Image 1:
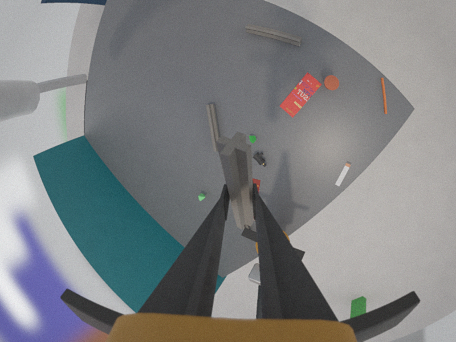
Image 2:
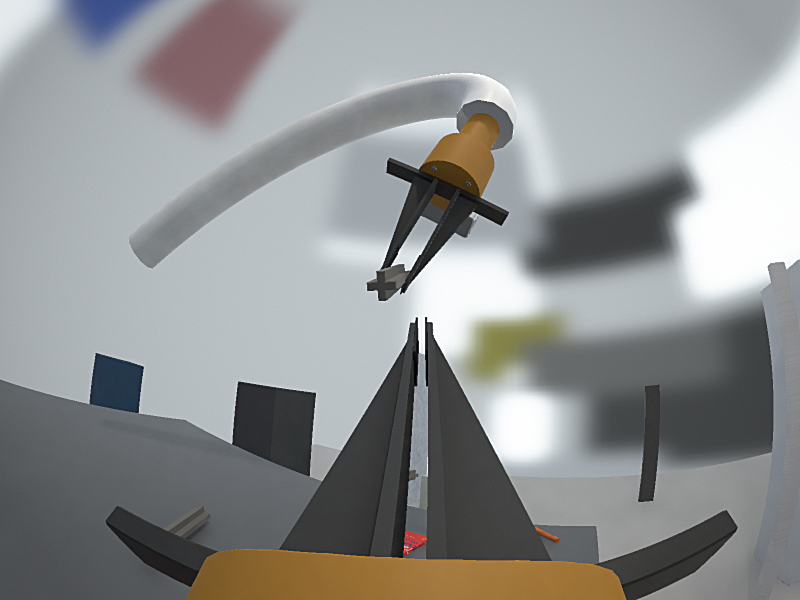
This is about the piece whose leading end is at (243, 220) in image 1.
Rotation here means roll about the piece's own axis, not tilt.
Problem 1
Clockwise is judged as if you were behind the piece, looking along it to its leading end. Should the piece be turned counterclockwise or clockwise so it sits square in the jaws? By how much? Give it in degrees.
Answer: counterclockwise, 29°
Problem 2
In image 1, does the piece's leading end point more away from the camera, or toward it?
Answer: away
